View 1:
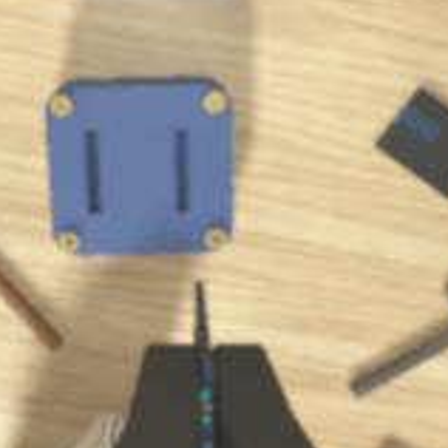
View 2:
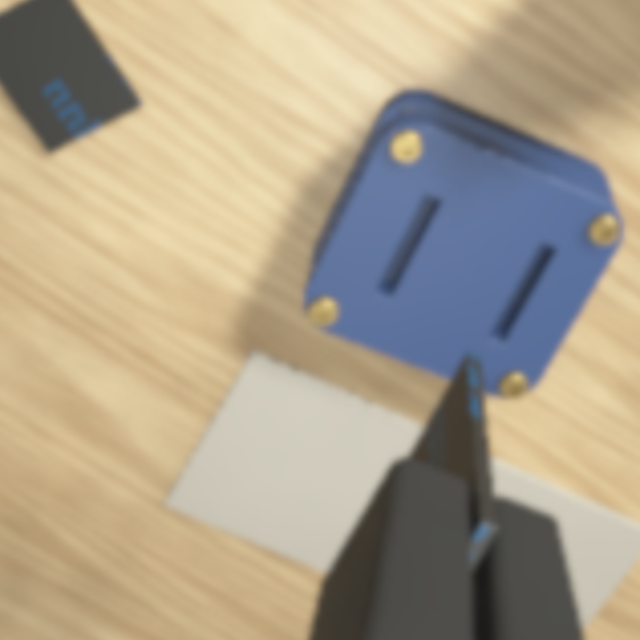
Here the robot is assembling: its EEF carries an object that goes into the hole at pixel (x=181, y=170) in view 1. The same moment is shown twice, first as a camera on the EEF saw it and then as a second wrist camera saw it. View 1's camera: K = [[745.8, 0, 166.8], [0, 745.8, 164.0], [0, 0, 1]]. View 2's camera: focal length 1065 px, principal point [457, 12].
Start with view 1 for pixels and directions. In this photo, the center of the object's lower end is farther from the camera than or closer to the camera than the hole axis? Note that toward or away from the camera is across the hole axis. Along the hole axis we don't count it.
farther
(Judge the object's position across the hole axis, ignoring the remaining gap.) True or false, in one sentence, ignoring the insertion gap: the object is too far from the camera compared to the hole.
True, it is too far from the camera.
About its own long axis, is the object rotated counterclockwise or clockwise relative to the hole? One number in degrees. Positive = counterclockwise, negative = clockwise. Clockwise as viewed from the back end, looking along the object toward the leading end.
-1.4
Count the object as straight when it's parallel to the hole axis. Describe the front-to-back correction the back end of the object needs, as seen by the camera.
Leaning toward the camera
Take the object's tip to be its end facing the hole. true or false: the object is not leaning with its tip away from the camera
true
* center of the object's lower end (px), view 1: [198, 332]
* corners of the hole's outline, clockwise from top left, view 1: [174, 129], [187, 128], [188, 210], [176, 210]
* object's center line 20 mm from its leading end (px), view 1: [202, 385]
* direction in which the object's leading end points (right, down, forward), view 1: [0.00, -0.28, 0.96]
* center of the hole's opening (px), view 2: [407, 247]
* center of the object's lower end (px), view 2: [435, 420]
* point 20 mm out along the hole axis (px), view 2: [405, 302]
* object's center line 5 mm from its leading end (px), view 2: [435, 444]
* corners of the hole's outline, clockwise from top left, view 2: [425, 194], [441, 200], [390, 298], [374, 292]
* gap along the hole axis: 73 mm
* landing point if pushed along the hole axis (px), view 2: [434, 176]
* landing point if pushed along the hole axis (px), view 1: [188, 224]
